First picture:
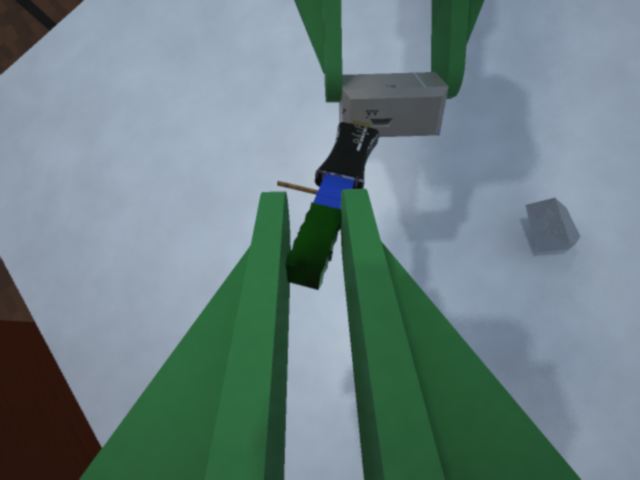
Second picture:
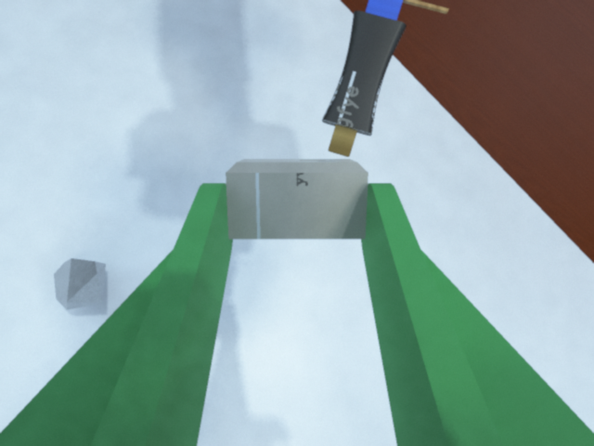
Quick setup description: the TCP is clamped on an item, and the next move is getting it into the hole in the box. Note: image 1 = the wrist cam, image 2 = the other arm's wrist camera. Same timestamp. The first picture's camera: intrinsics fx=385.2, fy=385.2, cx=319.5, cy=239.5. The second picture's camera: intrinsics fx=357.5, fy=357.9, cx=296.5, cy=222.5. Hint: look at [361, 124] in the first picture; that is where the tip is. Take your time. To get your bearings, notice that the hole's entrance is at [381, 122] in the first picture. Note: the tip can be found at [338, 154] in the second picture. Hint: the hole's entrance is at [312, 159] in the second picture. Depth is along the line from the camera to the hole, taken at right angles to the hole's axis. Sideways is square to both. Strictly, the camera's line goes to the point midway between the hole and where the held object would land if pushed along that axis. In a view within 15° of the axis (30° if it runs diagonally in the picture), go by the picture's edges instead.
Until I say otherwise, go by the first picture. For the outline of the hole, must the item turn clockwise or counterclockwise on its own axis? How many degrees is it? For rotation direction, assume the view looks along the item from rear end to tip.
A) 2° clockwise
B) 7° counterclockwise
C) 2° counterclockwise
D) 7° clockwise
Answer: B

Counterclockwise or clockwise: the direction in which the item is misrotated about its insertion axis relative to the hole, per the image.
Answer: clockwise

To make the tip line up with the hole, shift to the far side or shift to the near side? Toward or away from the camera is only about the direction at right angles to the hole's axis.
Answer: Far side

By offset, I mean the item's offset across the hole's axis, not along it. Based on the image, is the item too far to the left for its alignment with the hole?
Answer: Yes

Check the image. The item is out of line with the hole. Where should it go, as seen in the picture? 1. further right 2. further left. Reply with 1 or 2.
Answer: 1

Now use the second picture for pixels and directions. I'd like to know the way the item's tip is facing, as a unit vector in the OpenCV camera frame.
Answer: [-0.28, 0.95, 0.14]

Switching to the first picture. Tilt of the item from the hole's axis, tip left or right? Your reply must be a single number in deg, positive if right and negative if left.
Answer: 17

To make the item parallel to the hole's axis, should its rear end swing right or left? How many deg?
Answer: Right, 17°

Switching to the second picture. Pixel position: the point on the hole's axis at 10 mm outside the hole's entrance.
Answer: [313, 113]

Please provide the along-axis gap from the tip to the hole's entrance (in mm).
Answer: 1 mm

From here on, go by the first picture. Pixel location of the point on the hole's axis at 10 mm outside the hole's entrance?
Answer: [387, 137]

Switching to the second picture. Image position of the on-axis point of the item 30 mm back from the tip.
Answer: [380, 16]

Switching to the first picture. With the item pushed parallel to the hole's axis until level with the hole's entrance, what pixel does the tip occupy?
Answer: [361, 122]

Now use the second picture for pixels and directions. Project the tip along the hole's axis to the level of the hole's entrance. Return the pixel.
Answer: [338, 160]

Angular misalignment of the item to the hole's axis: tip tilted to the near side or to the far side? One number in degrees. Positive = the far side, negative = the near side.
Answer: -6

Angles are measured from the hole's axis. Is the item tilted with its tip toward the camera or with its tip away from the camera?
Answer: It's tilted 6° with its tip toward the camera.
